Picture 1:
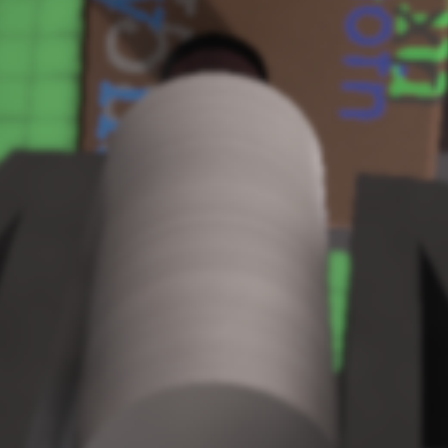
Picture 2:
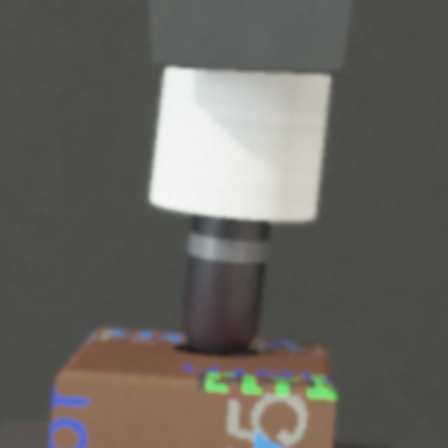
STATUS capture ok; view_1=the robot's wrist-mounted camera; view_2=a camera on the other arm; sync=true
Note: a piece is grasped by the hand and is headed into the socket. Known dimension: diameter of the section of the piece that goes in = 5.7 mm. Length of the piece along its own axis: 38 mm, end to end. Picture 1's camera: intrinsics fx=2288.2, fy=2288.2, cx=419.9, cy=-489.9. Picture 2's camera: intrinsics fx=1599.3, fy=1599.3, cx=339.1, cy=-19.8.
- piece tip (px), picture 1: [213, 83]
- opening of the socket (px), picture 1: [214, 80]
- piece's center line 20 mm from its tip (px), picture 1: [210, 274]
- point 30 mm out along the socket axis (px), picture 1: [180, 410]
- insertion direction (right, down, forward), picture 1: [-0.03, -0.28, 0.96]
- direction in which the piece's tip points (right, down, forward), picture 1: [-0.08, -0.25, 0.97]
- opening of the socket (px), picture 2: [217, 350]
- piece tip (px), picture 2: [217, 346]
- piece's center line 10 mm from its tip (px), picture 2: [232, 210]
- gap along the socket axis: 0.000 m
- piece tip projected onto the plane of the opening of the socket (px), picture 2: [216, 350]
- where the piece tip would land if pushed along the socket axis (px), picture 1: [213, 80]
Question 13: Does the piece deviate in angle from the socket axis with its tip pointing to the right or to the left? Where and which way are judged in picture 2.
left
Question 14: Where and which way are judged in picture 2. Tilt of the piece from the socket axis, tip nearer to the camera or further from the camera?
further
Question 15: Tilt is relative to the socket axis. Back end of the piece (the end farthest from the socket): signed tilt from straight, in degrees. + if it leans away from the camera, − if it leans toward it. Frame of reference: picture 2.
-3°
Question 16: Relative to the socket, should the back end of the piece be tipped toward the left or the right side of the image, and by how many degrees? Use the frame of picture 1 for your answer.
Toward the left side, 2 degrees
